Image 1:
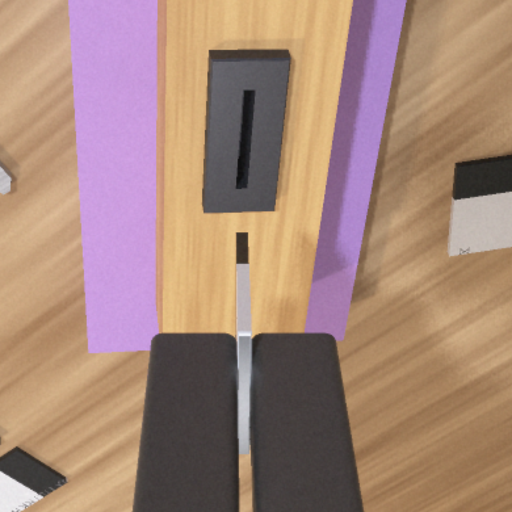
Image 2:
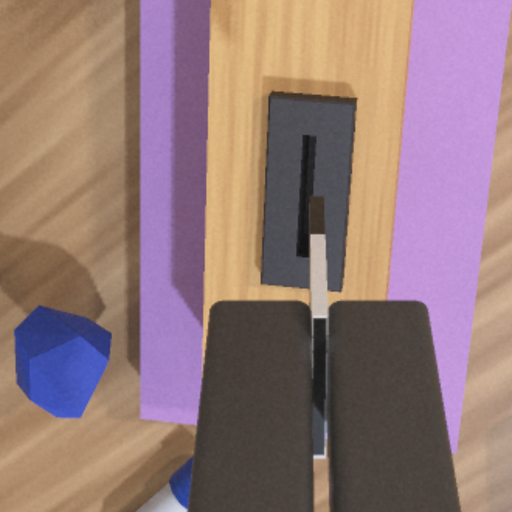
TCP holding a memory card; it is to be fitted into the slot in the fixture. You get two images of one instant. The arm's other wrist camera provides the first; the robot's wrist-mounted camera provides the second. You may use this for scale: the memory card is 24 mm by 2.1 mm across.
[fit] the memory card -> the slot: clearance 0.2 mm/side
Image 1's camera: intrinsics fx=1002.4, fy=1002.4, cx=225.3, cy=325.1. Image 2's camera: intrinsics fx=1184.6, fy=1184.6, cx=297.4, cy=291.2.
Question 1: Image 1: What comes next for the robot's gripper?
Tilt the memory card's tail end 5° right and 12° to the far side, pivoting on its leading end. Turn it 2° clockwise, as seen from its tail end. Shift the memory card 7.3 mm right and 2.3 mm to the near side. Then push it straight in.
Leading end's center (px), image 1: (241, 290)
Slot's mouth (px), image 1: (245, 141)
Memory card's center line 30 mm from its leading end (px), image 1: (243, 388)
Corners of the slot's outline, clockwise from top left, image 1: (242, 89), (255, 89), (247, 188), (235, 188)
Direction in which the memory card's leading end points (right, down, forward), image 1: [0.00, -0.55, 0.84]
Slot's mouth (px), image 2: (306, 197)
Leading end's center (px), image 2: (316, 263)
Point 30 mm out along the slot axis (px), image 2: (284, 253)
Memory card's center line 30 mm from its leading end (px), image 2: (318, 381)
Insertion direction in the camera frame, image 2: [0.13, -0.39, 0.91]
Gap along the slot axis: 43.0 mm
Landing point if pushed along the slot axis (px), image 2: (341, 180)
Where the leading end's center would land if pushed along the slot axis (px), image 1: (213, 157)
